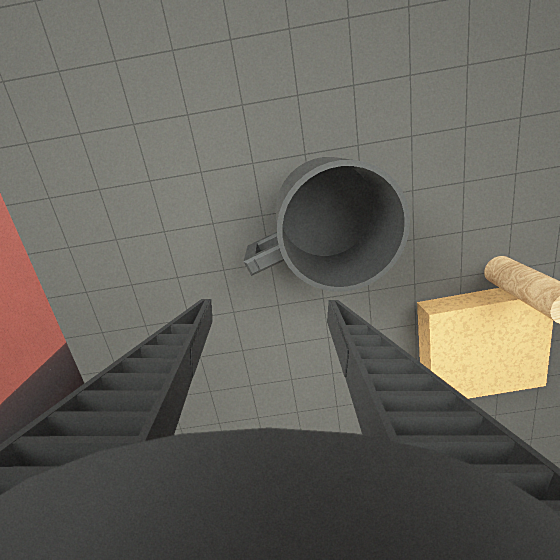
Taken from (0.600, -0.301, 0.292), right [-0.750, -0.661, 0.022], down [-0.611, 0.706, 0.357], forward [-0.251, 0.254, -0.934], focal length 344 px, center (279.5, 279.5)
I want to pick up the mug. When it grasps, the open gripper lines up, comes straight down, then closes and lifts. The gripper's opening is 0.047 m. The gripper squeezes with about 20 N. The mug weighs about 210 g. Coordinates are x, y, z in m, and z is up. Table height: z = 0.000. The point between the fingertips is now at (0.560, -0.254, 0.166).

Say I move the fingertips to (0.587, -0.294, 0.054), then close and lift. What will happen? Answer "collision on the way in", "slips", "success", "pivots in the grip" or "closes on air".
collision on the way in

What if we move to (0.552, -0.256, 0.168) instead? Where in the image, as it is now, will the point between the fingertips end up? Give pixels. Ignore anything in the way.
(287, 319)

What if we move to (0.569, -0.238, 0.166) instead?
(228, 323)

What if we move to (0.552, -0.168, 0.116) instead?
(188, 378)

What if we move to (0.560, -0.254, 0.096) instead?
(270, 259)

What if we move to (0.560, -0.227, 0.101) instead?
(240, 293)

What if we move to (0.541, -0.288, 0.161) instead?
(358, 274)

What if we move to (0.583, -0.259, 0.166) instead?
(232, 267)

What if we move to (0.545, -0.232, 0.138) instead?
(265, 333)
